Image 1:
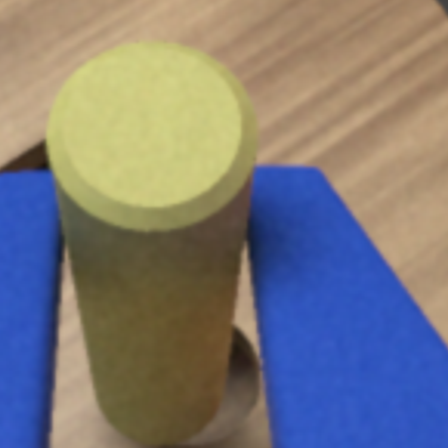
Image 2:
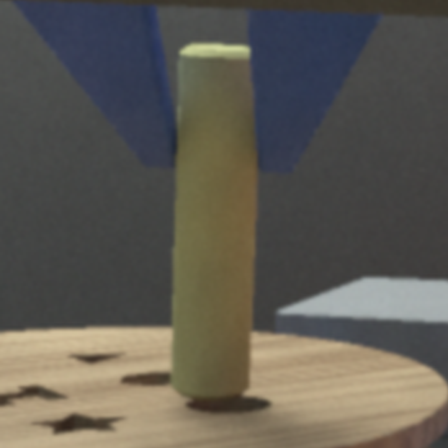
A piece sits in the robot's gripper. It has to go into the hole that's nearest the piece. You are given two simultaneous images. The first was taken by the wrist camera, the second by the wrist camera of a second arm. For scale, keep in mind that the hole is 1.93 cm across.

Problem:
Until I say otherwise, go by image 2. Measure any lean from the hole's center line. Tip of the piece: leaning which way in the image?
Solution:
Left

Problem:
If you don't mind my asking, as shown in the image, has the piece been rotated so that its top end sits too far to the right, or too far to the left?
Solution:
Its top end sits 2° too far to the right.

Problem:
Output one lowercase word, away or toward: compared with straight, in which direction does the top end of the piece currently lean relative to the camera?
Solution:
toward

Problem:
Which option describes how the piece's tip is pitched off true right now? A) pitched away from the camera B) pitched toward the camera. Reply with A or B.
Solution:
A

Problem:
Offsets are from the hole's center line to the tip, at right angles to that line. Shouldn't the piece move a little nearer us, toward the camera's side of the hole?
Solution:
No

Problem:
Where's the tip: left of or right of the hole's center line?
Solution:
Left

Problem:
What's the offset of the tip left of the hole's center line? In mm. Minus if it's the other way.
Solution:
4
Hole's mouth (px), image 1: (189, 375)
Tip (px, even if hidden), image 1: (158, 382)
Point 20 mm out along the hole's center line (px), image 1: (183, 317)
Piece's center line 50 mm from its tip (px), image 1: (155, 242)
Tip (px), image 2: (210, 391)
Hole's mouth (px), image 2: (228, 404)
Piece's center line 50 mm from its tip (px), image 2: (217, 166)
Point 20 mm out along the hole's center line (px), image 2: (228, 314)
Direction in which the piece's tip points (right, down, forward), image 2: [-0.04, 0.99, 0.14]
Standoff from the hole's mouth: 3 mm
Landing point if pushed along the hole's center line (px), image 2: (210, 405)
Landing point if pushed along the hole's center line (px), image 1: (160, 391)

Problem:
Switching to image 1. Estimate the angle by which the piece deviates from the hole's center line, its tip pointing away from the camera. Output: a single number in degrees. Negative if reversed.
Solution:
5

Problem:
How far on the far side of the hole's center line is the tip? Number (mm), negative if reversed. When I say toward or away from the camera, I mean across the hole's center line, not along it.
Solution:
-2

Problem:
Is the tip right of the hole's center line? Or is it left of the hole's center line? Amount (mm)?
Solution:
Left, 4 mm

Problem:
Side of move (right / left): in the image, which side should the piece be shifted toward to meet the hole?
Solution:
Right
